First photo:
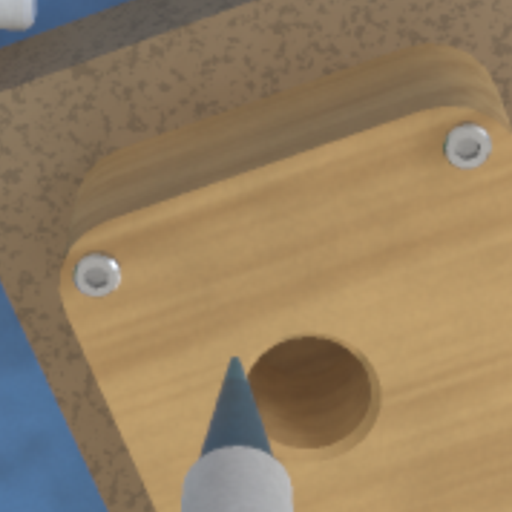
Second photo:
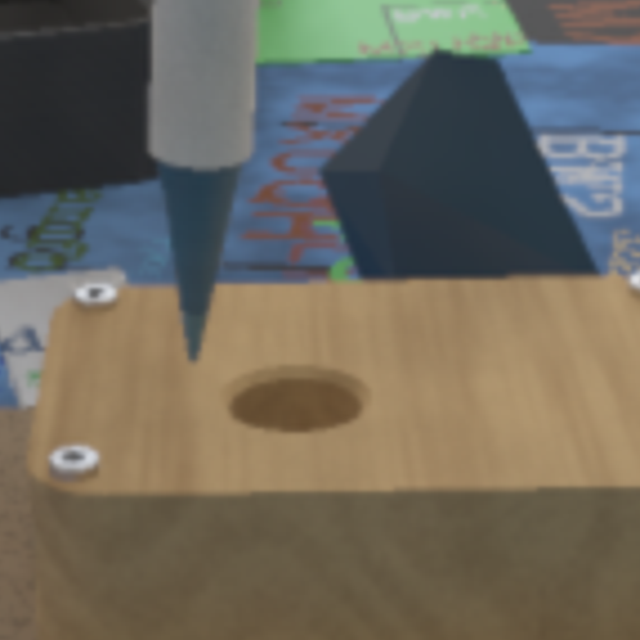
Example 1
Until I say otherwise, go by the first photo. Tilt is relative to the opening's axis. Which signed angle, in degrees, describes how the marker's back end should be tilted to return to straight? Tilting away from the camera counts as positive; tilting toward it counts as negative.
-4°
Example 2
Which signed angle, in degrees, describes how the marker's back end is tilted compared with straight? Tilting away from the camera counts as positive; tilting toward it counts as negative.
+4°
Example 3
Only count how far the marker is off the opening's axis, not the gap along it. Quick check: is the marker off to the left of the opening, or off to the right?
It's off to the left.
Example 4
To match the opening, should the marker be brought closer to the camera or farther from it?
Farther
